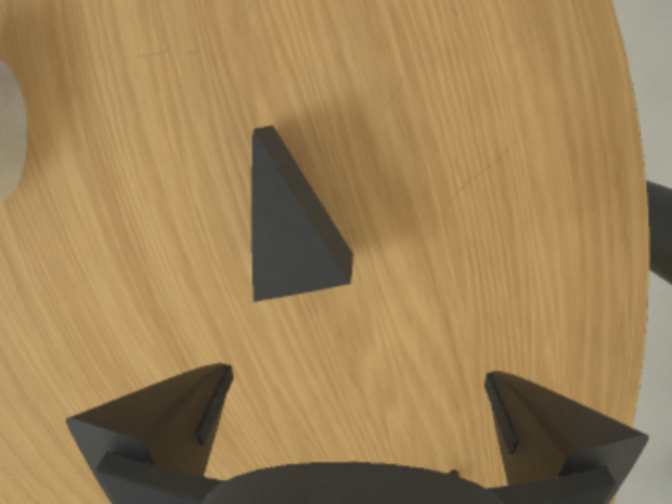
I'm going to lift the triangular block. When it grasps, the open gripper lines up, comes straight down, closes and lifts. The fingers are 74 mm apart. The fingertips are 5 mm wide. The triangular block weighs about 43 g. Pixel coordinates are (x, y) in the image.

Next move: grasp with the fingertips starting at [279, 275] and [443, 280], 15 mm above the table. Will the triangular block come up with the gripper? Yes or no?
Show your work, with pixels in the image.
Way in: a finger hits the triangular block at [270, 288].
Answer: No
